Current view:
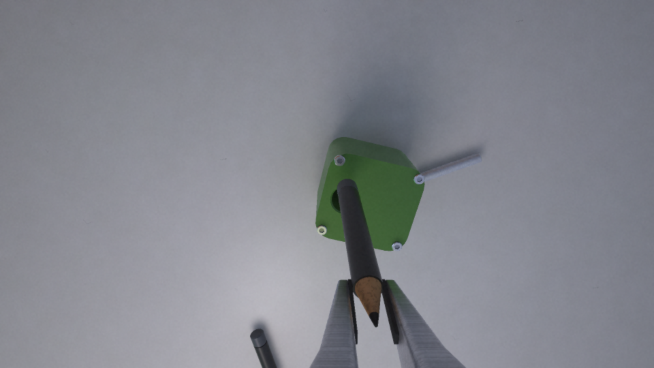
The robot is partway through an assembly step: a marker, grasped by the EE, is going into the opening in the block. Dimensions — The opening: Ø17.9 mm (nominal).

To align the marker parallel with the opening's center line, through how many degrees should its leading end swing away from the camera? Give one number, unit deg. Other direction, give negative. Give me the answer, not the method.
7
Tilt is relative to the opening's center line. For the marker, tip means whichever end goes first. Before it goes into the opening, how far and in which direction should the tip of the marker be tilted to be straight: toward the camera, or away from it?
7° away from the camera
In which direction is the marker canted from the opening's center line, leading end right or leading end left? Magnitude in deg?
1 degree left
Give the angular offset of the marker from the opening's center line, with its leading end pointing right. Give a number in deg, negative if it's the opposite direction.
-1
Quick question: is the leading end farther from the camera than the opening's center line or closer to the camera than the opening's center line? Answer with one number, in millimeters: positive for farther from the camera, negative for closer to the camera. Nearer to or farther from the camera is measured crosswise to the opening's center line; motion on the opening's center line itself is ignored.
-12
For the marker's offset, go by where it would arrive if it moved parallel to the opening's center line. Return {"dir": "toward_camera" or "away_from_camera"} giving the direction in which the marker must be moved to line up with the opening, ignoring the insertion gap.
{"dir": "away_from_camera"}
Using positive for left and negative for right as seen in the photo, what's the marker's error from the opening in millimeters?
-2 mm
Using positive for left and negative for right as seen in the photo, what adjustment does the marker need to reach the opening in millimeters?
+2 mm
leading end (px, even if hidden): [346, 187]
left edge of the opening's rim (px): [331, 201]
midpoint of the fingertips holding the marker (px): [366, 283]
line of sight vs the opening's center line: 21 degrees
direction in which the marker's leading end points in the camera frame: [-0.04, -0.42, 0.91]
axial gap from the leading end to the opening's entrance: 11 mm
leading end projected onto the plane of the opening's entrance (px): [345, 181]
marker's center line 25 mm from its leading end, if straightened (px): [349, 201]
